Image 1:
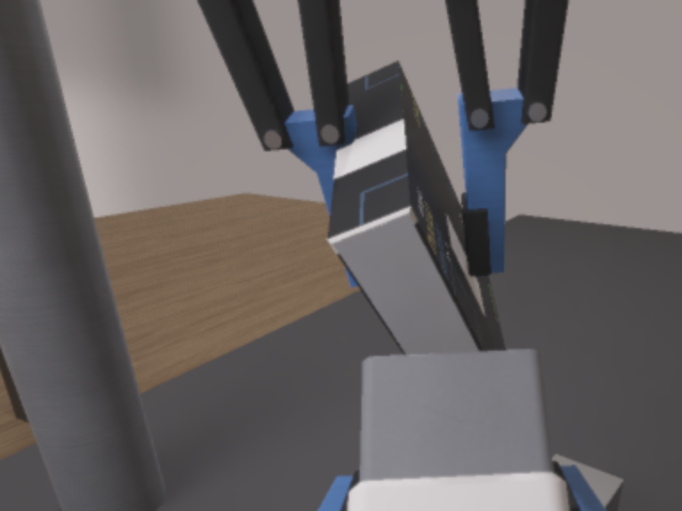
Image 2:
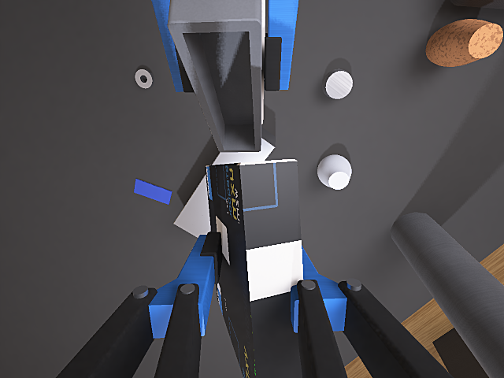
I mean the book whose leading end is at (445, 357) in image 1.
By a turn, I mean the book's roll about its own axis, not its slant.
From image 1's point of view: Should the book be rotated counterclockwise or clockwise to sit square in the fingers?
Clockwise
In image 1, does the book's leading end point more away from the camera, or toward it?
Toward
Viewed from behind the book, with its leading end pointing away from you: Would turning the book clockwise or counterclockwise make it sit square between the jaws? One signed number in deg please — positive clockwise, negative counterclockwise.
-16
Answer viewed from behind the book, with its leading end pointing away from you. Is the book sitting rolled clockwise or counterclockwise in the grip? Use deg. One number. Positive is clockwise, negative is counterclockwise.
16
